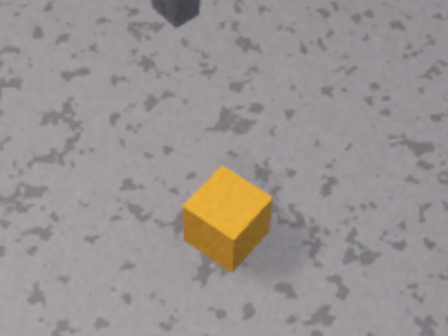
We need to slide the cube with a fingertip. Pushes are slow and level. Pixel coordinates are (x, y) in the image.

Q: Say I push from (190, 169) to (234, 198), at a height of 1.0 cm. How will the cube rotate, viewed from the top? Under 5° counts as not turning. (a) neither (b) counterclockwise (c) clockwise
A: c
